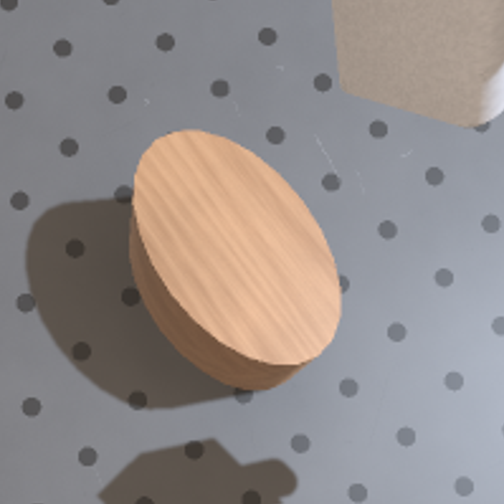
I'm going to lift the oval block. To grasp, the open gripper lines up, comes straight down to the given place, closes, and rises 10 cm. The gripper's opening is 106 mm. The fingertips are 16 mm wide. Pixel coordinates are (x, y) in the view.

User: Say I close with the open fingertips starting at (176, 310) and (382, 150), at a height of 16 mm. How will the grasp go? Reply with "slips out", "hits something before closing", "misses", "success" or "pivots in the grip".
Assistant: hits something before closing
